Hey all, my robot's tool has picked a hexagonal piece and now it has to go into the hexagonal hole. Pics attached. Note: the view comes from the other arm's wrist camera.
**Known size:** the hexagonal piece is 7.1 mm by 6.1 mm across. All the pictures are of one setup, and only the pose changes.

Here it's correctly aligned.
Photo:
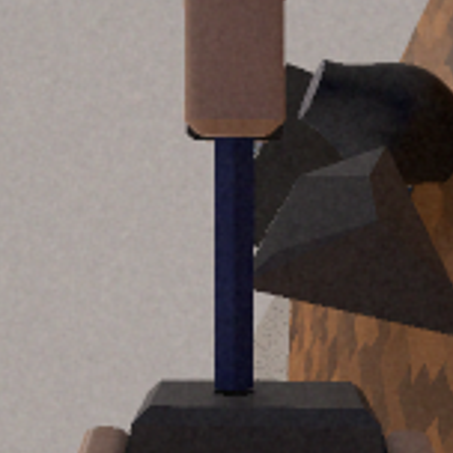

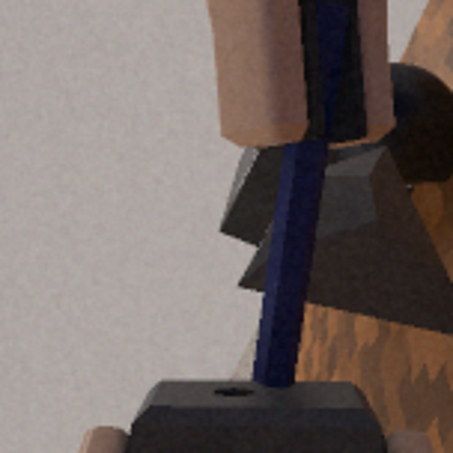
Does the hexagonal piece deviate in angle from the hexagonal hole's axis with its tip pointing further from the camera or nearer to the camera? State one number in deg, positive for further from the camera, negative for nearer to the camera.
5
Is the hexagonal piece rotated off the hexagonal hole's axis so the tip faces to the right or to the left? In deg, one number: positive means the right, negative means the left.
-7

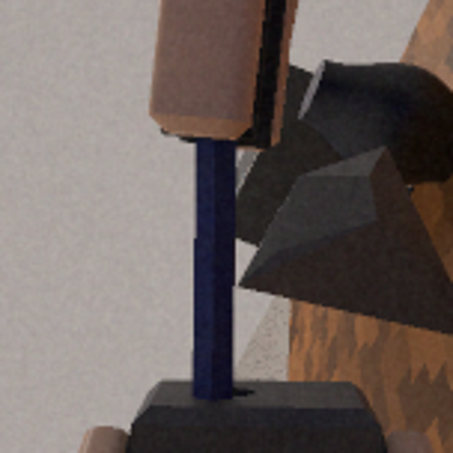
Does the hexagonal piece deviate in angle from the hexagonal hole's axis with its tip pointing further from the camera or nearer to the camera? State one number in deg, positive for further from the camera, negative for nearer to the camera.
-1
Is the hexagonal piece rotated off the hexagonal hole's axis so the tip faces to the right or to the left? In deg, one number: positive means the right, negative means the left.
-1

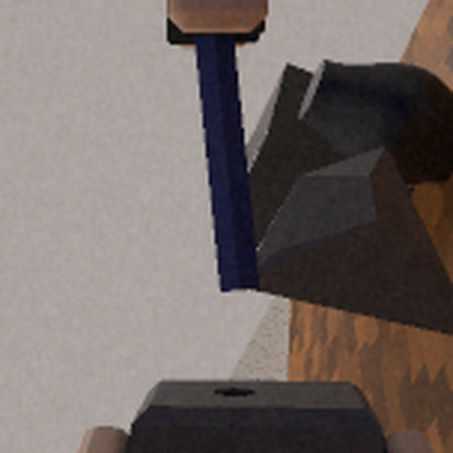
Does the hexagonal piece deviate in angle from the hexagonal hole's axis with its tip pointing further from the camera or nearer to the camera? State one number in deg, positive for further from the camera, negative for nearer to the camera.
-4
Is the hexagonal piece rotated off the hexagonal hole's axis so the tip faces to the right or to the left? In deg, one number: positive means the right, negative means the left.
6

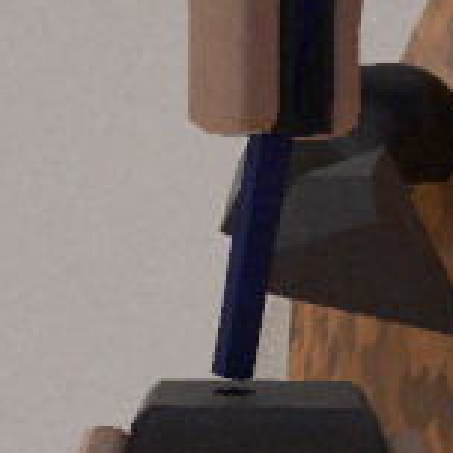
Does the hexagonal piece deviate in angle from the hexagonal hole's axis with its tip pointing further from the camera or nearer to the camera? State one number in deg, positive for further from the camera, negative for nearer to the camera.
3
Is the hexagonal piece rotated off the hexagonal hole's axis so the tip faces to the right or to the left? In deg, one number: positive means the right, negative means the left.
-9

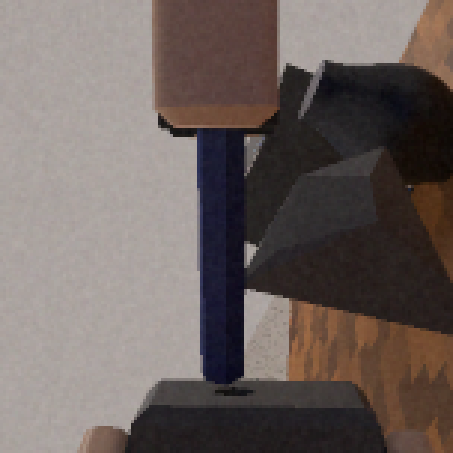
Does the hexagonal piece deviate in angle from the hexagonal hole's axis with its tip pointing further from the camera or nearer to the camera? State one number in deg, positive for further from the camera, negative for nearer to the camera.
26
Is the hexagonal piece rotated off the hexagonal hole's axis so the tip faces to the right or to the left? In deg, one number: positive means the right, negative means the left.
0

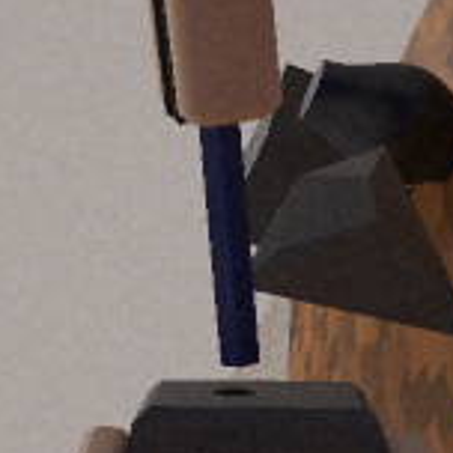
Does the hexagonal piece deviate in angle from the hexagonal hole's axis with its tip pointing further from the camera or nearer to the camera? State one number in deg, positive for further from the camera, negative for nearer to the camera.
9
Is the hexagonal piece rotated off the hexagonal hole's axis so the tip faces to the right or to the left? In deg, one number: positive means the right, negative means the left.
5

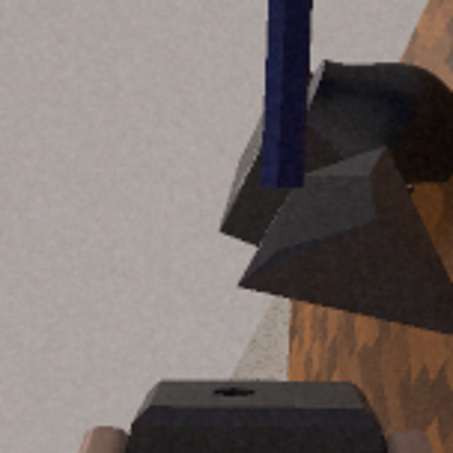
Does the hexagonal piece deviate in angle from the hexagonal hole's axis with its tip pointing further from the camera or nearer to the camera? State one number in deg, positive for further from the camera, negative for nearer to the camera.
5
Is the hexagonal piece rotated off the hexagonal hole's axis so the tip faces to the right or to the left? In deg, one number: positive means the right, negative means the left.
-2
